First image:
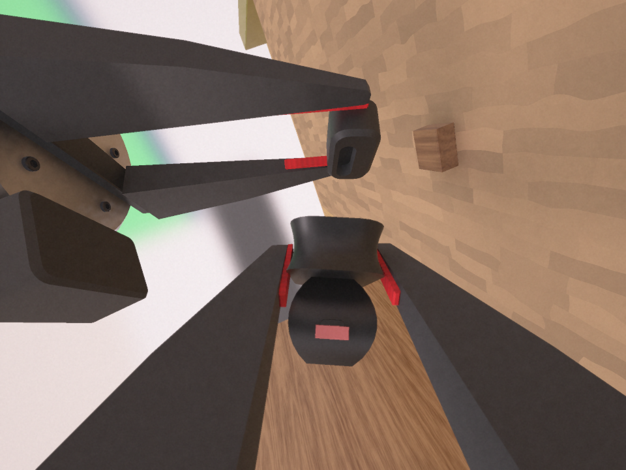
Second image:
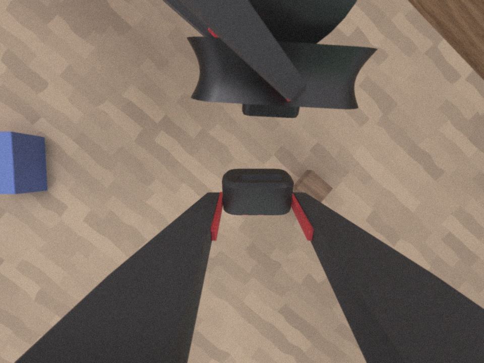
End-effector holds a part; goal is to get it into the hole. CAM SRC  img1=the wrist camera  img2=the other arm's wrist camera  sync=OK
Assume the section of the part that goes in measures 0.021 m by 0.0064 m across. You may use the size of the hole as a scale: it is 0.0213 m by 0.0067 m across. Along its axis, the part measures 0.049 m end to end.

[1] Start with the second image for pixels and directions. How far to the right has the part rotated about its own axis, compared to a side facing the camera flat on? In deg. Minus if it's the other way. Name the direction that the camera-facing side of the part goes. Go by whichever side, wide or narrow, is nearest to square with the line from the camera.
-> +9
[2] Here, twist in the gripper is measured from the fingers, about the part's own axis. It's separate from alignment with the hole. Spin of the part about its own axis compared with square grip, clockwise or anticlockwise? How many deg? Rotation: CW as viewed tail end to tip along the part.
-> 0 degrees
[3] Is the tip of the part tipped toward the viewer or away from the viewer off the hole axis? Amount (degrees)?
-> 4 degrees away
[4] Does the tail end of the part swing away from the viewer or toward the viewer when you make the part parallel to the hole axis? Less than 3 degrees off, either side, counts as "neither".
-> away
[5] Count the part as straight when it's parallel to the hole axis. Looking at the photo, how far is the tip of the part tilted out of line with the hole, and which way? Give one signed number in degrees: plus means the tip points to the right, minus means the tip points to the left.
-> -4°
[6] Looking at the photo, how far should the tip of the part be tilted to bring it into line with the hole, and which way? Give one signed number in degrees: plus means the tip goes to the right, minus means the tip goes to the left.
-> 4°
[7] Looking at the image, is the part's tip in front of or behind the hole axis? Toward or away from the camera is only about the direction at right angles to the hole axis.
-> in front
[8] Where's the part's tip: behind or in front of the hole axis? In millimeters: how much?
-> 6.1 mm in front
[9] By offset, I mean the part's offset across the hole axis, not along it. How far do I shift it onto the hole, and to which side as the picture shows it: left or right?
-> 2.4 mm to the left
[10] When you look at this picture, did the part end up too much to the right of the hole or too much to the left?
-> right
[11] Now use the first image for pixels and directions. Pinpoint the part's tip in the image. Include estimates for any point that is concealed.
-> (333, 226)
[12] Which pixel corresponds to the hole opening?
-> (345, 162)
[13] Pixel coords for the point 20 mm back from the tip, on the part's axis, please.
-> (331, 277)
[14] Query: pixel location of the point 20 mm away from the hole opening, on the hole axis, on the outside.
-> (348, 205)
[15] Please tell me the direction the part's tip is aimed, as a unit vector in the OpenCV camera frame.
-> [0.06, -0.96, 0.28]
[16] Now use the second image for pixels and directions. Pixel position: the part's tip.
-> (269, 115)
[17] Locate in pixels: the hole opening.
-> (260, 177)
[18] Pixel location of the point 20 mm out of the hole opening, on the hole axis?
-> (262, 134)
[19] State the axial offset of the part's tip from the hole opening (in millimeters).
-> 28.5
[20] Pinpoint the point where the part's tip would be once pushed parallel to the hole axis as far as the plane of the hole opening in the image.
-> (265, 183)
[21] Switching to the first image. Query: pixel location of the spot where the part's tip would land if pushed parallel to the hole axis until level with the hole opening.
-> (330, 164)
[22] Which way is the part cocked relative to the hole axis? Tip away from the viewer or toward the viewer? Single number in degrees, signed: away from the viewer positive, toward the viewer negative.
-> -2
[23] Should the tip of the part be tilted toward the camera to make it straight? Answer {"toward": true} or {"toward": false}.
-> {"toward": false}
